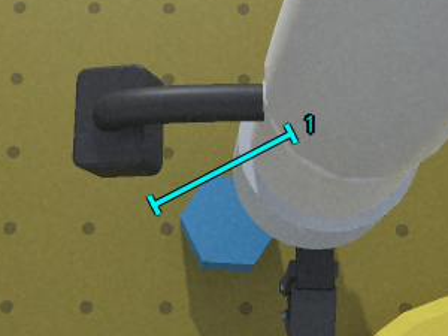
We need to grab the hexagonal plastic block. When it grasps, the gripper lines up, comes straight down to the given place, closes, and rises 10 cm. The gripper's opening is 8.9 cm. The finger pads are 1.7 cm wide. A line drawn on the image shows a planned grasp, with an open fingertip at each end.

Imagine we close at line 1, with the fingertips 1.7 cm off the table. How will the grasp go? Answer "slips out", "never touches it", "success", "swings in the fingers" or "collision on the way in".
slips out
